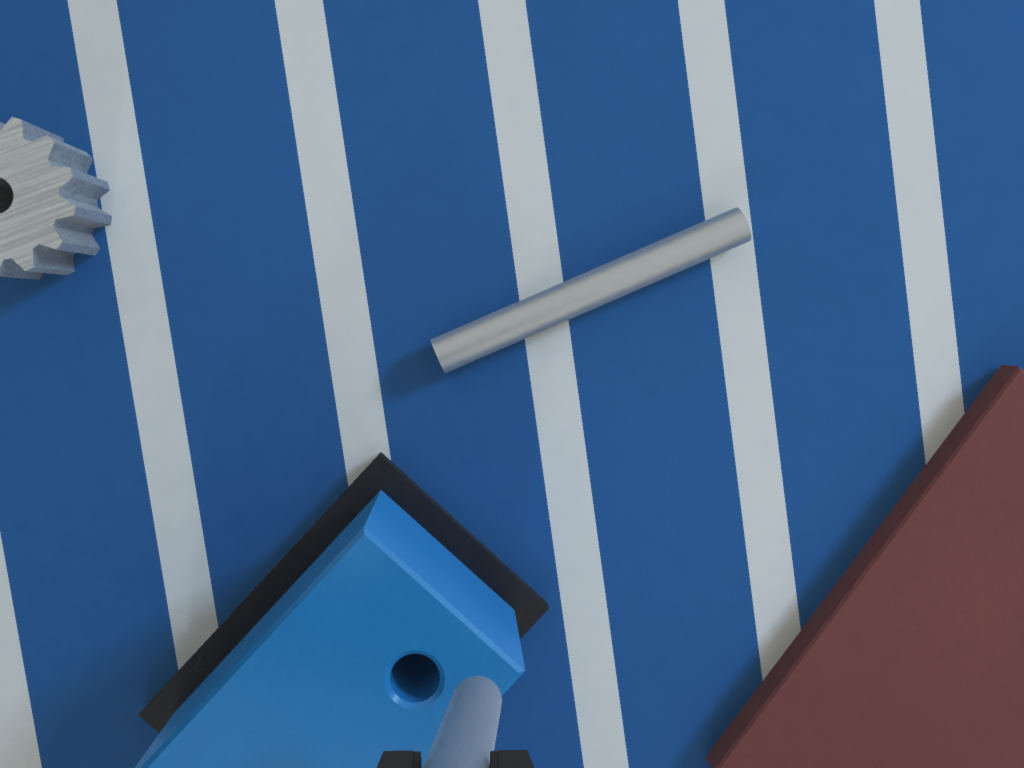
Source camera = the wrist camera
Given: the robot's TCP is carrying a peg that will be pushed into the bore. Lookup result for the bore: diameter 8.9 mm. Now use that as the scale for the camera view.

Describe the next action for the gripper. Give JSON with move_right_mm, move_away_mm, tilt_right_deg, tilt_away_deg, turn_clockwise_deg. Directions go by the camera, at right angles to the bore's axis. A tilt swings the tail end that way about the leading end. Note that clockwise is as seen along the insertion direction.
{"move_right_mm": -10.5, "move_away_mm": 4.3, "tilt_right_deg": 5, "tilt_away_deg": 9, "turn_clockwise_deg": 0}
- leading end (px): (477, 700)
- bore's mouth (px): (414, 679)
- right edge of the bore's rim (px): (439, 680)
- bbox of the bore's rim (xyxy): [389, 655, 439, 704]
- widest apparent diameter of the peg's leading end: 50 px
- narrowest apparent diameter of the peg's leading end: 49 px
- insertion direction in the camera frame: [-0.05, -0.07, 1.00]
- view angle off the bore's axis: 20°
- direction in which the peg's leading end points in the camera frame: [0.02, 0.10, 0.99]
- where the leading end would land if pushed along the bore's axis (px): (475, 657)
